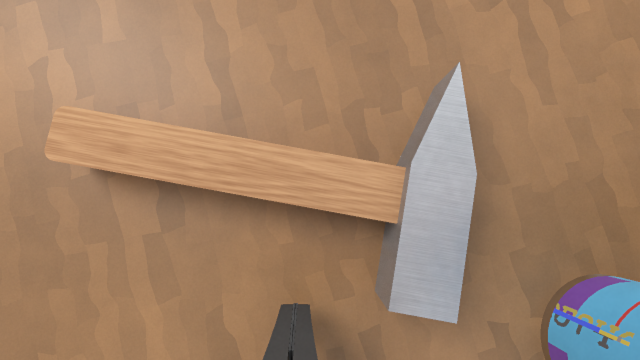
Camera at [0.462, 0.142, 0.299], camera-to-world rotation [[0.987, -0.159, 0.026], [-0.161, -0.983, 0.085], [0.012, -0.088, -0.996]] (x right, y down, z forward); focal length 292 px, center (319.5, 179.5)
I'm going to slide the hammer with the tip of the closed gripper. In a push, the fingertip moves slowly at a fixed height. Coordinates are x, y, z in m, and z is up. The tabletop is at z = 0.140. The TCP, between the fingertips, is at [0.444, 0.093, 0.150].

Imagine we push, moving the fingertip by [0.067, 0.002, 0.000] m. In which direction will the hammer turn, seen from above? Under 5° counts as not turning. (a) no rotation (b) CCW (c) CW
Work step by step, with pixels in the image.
The push goes from [295, 310] to [427, 282].
In the image, it goes mostly right.
The center of mass is at [408, 205].
The push's line passes below the center of mass.
Pushing right, below the center of mass, turns it counterclockwise.
Answer: b

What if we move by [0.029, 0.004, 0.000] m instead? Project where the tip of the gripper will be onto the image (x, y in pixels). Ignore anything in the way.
[353, 292]
